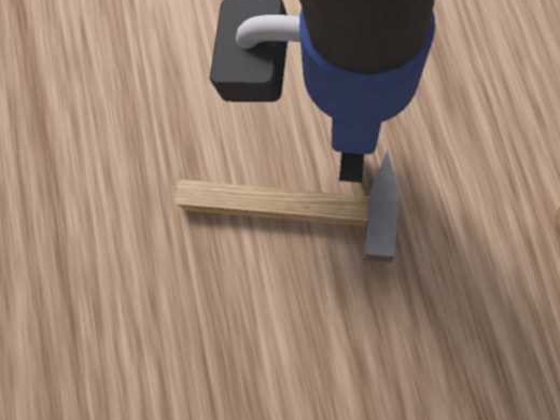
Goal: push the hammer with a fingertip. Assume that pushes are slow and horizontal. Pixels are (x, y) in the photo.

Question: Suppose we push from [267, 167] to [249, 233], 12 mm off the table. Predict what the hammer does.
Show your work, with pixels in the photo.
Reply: In the photo, it goes mostly down.
The center of mass is at [370, 214].
The push's line passes left of the center of mass.
Pushing down, left of the center of mass, turns it counterclockwise.
Answer: It slides, and turns counterclockwise by about 25° (seen from above).
